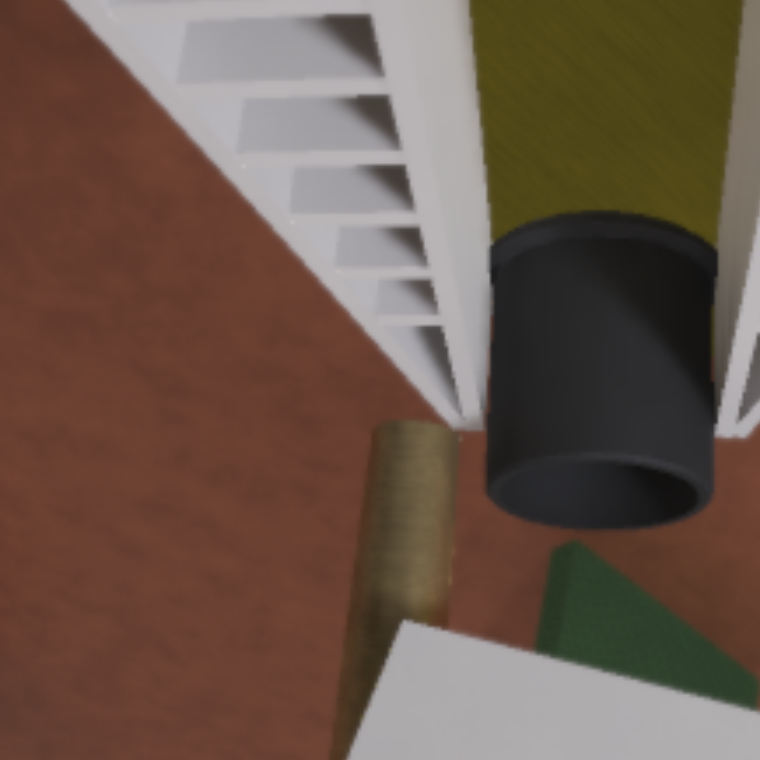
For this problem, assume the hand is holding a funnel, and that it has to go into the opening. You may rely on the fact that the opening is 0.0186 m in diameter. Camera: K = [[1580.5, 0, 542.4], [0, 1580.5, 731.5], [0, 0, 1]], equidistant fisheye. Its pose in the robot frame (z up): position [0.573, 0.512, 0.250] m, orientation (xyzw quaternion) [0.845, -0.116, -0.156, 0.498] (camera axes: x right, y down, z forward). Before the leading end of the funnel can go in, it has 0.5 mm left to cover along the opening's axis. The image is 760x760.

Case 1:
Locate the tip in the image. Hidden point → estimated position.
[416, 433]
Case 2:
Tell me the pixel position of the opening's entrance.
[598, 497]
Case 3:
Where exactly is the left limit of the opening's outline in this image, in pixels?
[498, 493]
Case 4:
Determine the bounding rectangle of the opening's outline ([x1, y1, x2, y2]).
[498, 462, 698, 528]
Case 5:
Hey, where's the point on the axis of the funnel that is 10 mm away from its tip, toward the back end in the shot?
[404, 550]
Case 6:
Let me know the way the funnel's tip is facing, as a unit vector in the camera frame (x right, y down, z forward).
[0.08, -0.99, 0.10]
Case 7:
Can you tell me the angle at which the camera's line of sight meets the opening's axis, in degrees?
71
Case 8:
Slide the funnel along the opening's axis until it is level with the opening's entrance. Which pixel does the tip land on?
[416, 427]
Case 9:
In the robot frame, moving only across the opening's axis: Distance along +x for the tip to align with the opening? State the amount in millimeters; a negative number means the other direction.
+8.3
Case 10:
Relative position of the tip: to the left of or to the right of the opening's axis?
left
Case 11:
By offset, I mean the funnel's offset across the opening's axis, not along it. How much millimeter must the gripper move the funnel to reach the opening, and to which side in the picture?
16.2 mm to the right
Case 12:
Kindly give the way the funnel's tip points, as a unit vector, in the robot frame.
[0.08, 0.37, -0.93]
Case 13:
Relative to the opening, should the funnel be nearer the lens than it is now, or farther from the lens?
Farther
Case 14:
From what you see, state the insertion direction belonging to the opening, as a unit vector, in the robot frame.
[0.00, 0.31, -0.95]
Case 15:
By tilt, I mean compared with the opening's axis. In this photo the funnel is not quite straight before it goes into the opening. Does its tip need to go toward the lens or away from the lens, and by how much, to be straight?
Away from the lens, 5°
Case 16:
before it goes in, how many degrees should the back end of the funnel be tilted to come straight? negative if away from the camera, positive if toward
+5°
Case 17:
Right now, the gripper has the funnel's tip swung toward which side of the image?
Right
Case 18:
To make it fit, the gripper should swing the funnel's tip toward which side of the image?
Left
